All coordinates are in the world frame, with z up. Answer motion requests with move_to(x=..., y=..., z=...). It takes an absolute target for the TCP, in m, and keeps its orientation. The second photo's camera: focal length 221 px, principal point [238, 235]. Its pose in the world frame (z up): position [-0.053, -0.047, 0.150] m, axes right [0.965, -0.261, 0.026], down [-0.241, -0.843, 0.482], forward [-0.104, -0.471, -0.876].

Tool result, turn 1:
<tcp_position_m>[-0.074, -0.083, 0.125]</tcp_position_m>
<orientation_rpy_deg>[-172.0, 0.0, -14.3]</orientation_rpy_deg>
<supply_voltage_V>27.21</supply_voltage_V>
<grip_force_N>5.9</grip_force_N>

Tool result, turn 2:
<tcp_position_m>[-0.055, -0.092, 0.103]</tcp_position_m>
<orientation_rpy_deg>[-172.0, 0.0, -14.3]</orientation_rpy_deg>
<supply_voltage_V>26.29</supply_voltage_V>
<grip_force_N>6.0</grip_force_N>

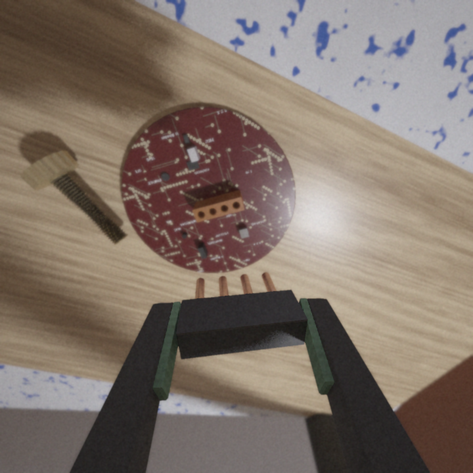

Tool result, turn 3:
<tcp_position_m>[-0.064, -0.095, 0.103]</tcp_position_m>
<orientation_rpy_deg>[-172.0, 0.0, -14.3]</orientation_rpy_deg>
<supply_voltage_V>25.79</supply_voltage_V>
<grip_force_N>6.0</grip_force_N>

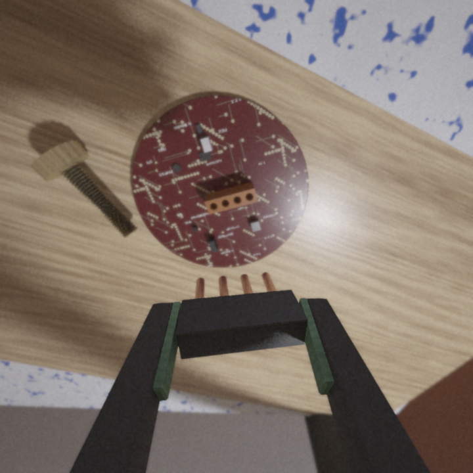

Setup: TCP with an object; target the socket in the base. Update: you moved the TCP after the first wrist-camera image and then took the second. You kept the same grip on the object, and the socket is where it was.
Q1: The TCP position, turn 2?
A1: [-0.055, -0.092, 0.103]

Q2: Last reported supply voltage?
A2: 25.79 V

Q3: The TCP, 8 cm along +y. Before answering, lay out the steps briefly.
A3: Now at [-0.064, -0.095, 0.103]
Move by [0.000, 0.080, 0.000]
x: -0.064 + 0.000 = -0.064
y: -0.095 + 0.080 = -0.015
z: 0.103 + 0.000 = 0.103
Answer: move_to(x=-0.064, y=-0.015, z=0.103)

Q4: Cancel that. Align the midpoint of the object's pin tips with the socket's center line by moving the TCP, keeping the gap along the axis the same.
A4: move_to(x=-0.064, y=-0.091, z=0.103)
